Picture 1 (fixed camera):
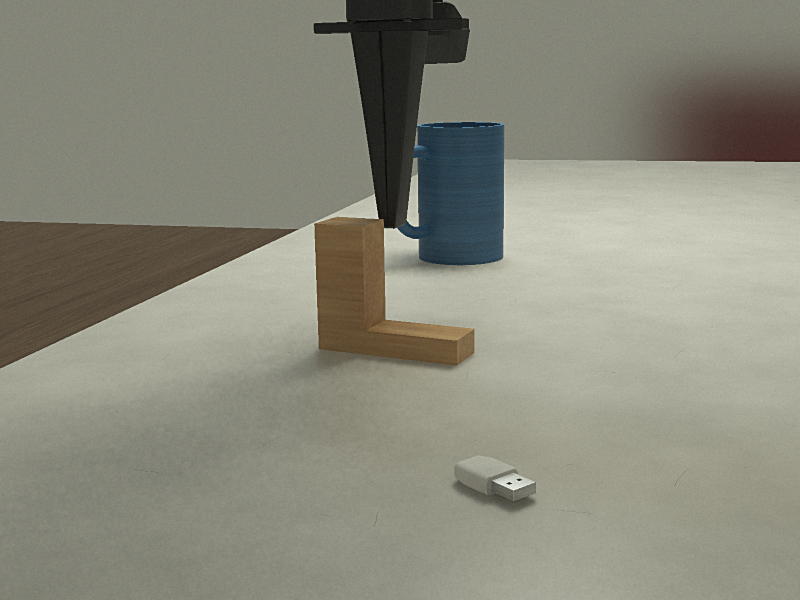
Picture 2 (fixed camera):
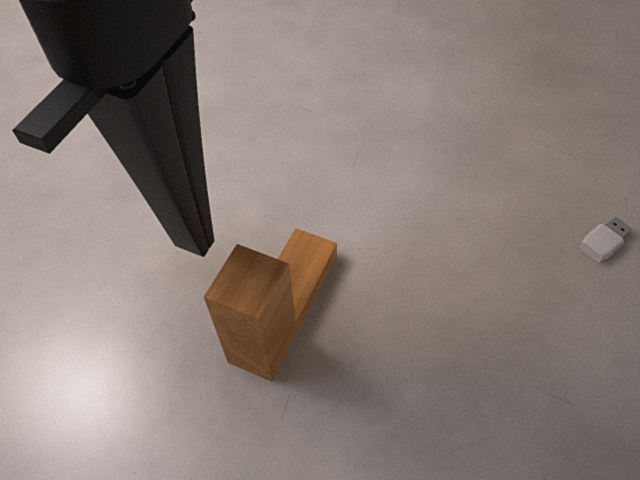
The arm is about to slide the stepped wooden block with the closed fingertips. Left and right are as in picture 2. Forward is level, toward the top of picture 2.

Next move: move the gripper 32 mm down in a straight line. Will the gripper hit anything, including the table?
No
